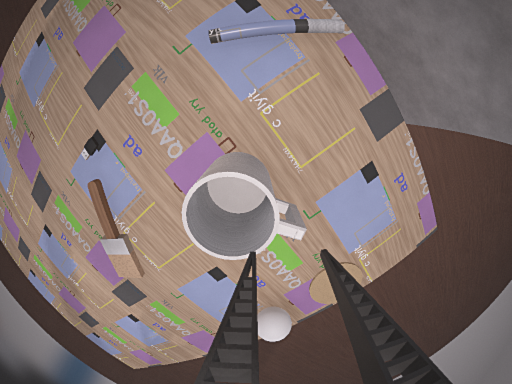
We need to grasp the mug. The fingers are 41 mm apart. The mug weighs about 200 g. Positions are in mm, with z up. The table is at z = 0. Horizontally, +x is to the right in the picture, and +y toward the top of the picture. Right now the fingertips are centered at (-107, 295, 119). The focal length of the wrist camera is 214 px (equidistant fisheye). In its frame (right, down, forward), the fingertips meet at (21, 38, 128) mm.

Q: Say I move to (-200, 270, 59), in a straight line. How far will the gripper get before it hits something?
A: About 89 mm
